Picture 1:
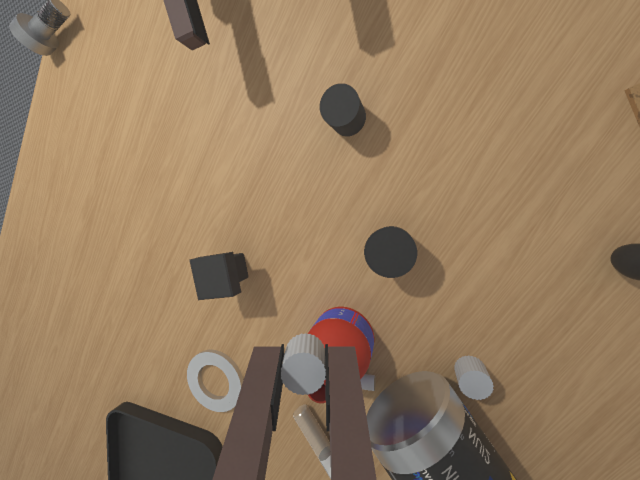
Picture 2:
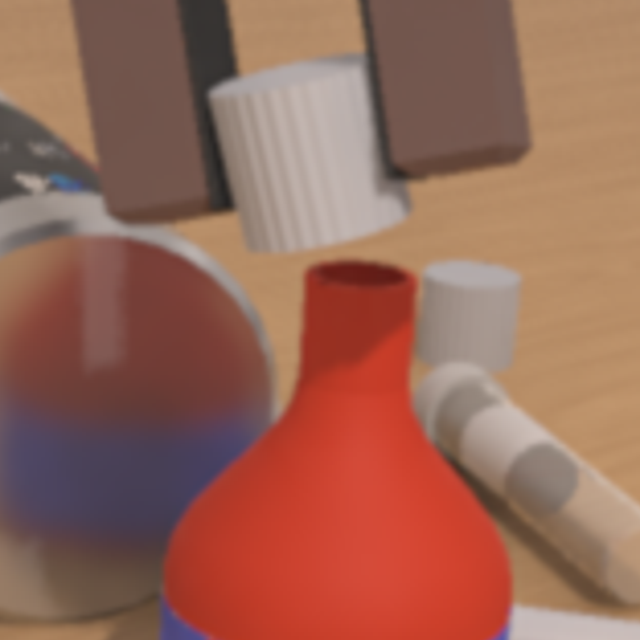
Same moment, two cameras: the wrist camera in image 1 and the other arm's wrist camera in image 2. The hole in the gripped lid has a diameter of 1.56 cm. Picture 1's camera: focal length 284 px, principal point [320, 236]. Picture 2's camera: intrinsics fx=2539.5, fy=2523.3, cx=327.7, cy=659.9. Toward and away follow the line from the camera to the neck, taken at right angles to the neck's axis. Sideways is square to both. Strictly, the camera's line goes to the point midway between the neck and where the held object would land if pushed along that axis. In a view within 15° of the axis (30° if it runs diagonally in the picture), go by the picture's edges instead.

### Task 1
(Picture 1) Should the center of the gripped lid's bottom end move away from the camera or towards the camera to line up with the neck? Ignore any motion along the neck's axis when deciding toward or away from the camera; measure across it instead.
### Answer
Away

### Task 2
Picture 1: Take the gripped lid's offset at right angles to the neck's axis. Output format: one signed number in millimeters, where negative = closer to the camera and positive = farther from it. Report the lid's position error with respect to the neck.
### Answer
-26.7

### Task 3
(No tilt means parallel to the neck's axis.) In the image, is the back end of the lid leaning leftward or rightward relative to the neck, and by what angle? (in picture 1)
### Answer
Rightward, 15°

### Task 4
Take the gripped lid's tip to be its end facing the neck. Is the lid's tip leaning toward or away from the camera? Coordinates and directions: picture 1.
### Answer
It's leaning away from the camera.

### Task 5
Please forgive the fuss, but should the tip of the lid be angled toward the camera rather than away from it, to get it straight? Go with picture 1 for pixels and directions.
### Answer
Yes

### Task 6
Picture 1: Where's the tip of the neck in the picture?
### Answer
[318, 391]

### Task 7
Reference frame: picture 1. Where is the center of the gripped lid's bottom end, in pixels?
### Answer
[305, 352]

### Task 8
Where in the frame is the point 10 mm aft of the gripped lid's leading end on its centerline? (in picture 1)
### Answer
[304, 363]

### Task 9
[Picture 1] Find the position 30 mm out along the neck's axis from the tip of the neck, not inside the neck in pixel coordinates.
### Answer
[299, 432]

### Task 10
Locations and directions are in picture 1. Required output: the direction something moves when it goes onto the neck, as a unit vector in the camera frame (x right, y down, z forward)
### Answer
[0.29, -0.12, 0.95]

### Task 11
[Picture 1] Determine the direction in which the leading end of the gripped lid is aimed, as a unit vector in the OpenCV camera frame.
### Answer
[0.00, -0.12, 0.99]

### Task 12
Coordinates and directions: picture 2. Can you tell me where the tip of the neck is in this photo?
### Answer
[361, 274]

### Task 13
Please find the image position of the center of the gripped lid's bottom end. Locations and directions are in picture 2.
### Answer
[329, 228]

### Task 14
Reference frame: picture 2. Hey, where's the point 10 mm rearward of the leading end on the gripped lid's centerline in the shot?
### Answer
[310, 146]

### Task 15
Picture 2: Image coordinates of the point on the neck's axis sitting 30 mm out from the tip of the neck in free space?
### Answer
[378, 47]

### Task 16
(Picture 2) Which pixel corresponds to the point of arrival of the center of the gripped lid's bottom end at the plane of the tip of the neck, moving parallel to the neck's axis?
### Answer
[321, 338]

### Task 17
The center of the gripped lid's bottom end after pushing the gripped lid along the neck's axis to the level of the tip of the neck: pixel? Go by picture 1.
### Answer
[313, 339]
